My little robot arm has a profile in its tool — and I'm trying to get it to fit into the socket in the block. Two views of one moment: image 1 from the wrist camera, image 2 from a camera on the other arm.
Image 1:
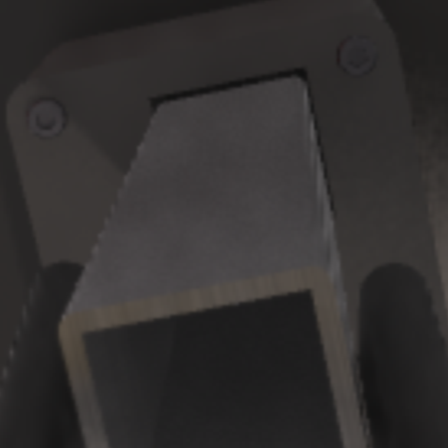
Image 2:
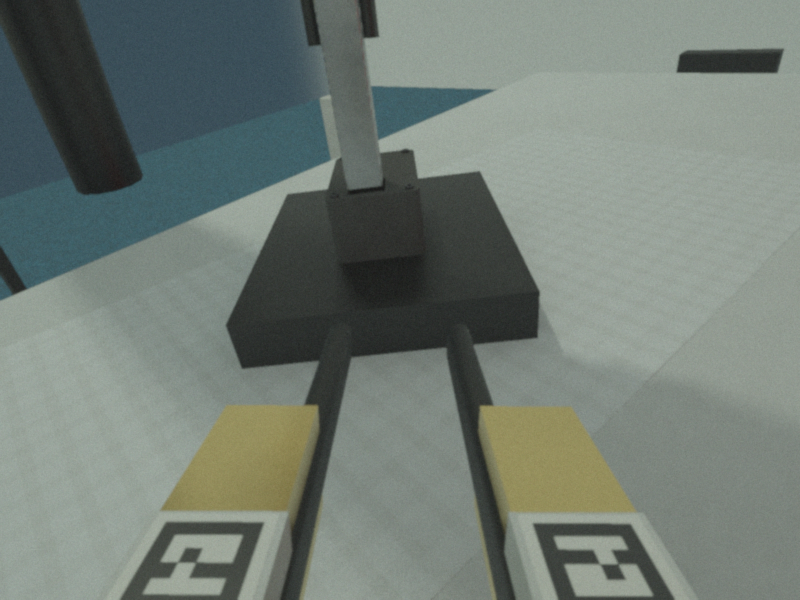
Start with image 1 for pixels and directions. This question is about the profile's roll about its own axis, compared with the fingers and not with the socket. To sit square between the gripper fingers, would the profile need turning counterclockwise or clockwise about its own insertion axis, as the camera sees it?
Clockwise

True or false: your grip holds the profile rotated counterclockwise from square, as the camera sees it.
True
